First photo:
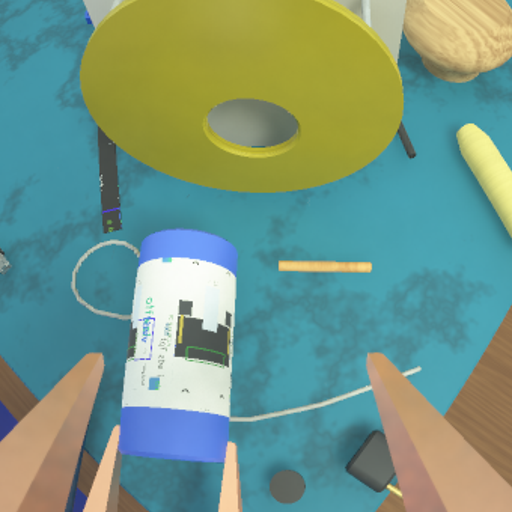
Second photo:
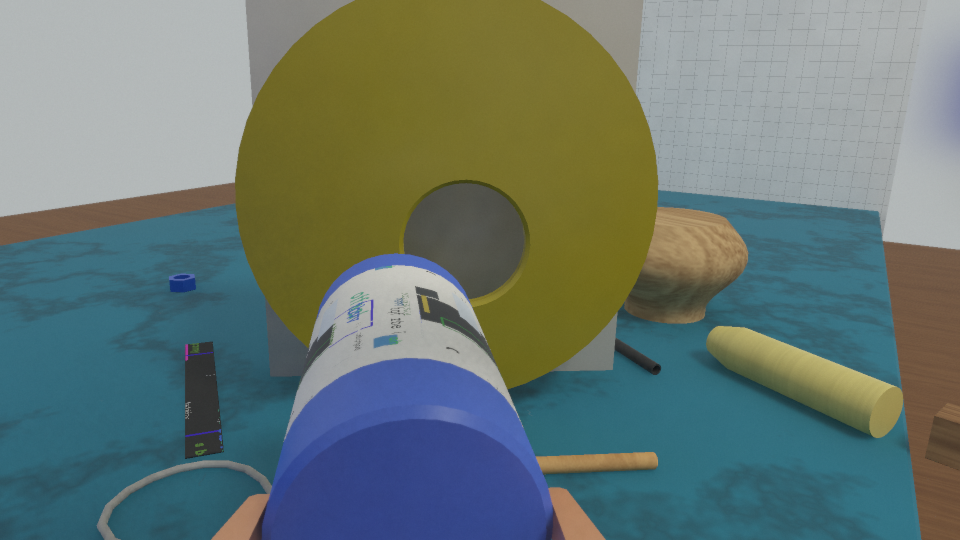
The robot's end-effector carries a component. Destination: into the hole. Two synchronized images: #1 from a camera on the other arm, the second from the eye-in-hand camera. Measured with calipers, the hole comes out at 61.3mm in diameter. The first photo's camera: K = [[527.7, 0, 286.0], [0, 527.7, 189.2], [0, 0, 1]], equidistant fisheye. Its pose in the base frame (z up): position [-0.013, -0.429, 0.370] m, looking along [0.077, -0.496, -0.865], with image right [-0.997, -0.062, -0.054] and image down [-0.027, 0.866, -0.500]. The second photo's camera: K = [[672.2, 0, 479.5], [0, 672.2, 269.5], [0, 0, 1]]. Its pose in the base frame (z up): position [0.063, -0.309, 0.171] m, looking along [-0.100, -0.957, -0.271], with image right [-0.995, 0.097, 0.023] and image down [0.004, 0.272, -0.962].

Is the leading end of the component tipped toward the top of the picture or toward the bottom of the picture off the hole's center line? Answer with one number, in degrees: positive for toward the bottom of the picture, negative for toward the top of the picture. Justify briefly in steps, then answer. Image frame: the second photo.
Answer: Leading end at (396, 328)
50 mm back along its center line: (400, 383)
If it were straight, that would be at (392, 385)
The difference has a component of 1.4 px toward the top of the picture
At about 2.95 px/mm, that's 1.4 / 2.95 = 0.5 mm
Its rear end leans asin(0.5 / 50) = 1° that way, so its leading end points toward the bottom of the picture
Answer: 1

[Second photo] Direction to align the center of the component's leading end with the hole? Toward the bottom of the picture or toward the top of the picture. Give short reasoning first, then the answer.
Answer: Leading end at (396, 328), hole at (465, 245)
Gap along the axis ≈ 80.5 mm
Pushed straight in, it lands at (399, 270)
Its miss has a component of 23.6 px toward the bottom of the picture
Scale that way ≈ 1.95 px/mm
Offset = 23.6 / 1.95 = 12.1 mm
Answer: up

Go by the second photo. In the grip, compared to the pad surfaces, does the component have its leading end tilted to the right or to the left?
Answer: left

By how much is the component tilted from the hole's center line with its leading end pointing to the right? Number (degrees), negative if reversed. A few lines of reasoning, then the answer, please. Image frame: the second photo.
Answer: Leading end at (396, 328)
50 mm back along its center line: (400, 383)
If it were straight, that would be at (392, 385)
The difference has a component of 7.8 px to the right
At about 3.24 px/mm, that's 7.8 / 3.24 = 2.4 mm
Its rear end leans asin(2.4 / 50) = 3° that way, so its leading end points to the left
Answer: -3

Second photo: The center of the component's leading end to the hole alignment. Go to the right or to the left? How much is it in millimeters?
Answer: right, 32.6 mm

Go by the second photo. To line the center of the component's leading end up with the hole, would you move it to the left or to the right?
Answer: right

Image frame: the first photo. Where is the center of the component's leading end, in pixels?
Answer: (189, 248)

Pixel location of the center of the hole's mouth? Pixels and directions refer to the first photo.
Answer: (251, 130)

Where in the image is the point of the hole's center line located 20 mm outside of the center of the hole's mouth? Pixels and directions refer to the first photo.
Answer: (248, 155)

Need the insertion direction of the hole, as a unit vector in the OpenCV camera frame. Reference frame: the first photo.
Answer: [0.06, -0.87, 0.50]

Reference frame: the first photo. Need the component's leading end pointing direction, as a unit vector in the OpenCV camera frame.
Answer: [0.01, -0.86, 0.51]

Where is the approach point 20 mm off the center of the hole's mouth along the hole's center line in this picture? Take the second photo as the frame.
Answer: (468, 255)

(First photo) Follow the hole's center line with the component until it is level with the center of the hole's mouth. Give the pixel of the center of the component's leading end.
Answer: (207, 140)

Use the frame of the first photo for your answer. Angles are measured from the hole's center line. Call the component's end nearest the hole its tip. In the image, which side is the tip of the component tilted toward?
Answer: Left

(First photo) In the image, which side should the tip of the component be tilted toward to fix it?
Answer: Right
